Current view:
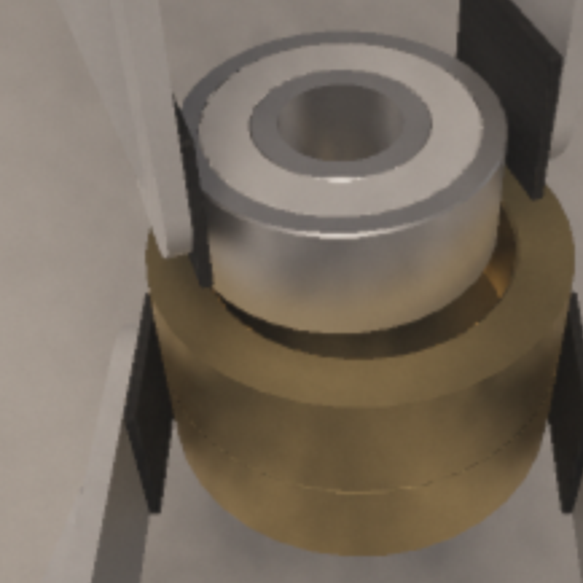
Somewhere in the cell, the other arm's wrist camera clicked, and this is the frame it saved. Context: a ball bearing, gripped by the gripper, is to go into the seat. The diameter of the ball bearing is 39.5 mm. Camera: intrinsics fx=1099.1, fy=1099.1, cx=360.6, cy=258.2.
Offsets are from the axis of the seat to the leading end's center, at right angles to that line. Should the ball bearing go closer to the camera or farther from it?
Closer
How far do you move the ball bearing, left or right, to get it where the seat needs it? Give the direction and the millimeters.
2.2 mm right
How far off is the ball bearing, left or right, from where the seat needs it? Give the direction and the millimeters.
2.2 mm left
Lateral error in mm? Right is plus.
-2.2 mm
